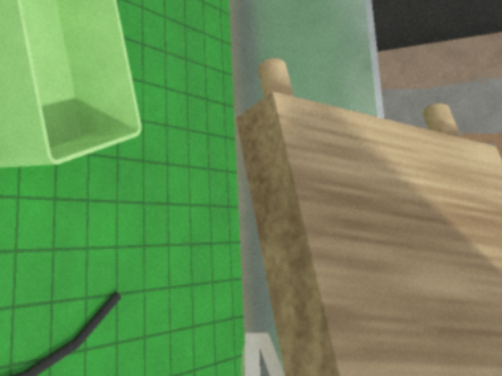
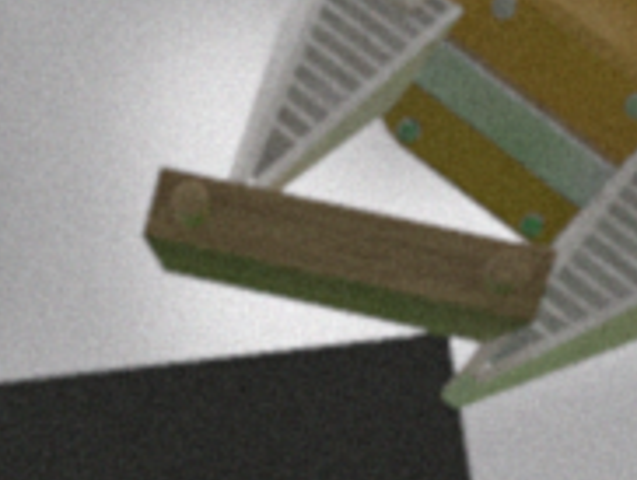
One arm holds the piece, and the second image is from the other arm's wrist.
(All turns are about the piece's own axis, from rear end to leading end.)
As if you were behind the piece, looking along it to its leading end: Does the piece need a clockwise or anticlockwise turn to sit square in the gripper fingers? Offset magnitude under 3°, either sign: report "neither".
anticlockwise
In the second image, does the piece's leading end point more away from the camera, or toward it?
toward
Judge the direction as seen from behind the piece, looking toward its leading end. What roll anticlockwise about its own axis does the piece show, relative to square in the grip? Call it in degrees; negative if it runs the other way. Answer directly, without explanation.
-25
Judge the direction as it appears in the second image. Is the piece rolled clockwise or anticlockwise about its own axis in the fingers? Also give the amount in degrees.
anticlockwise, 25°
